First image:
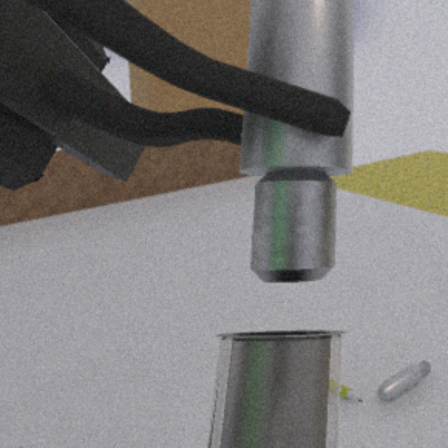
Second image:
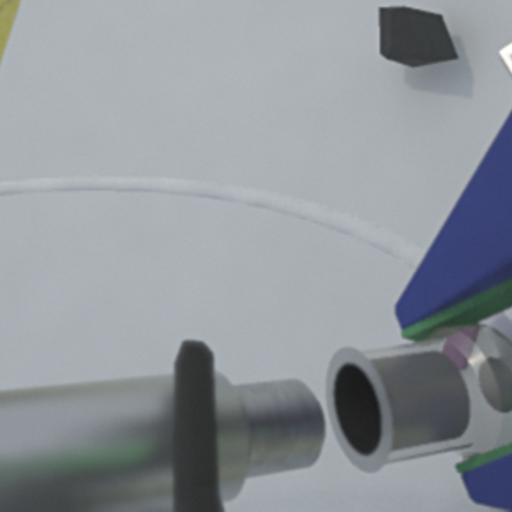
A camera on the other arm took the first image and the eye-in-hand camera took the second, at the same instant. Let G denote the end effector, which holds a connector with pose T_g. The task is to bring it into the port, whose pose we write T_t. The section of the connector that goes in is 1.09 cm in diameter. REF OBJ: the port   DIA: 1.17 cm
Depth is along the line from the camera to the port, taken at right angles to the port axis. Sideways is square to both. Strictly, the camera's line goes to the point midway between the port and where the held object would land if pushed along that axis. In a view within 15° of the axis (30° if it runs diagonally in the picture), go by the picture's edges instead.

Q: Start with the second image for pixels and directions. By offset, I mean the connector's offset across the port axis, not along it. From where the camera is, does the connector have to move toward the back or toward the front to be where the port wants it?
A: front
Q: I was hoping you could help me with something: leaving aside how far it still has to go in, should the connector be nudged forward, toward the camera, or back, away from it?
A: forward
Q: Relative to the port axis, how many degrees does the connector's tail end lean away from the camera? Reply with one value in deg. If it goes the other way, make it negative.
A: -7
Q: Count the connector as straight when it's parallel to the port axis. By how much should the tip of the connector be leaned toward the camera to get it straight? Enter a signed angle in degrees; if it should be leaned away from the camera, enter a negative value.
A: 7°
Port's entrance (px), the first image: [283, 333]
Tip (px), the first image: [292, 280]
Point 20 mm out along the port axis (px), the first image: [296, 171]
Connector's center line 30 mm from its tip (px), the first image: [301, 62]
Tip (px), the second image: [308, 420]
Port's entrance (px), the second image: [356, 408]
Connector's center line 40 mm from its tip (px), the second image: [9, 463]
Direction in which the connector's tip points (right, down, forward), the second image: [0.89, 0.08, 0.46]
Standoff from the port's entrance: 6.2 mm
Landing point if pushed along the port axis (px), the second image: [348, 414]
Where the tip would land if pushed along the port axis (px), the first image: [288, 332]
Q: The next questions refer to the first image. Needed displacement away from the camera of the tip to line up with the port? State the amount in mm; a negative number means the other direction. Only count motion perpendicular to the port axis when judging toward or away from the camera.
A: -2.4
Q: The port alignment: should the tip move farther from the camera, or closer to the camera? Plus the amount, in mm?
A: Closer, 2.4 mm
